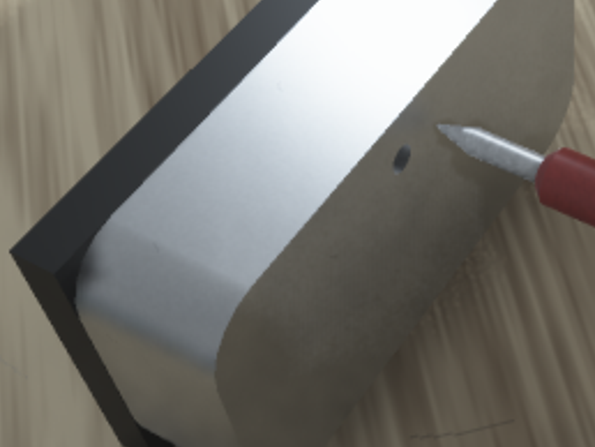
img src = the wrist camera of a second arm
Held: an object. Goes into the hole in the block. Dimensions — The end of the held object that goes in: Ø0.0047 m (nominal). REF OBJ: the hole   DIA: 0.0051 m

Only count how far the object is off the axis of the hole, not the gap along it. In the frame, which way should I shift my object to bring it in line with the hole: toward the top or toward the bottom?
bottom

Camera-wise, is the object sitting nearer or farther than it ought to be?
farther

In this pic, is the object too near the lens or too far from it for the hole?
Too far

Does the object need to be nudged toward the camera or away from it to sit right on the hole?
Toward it
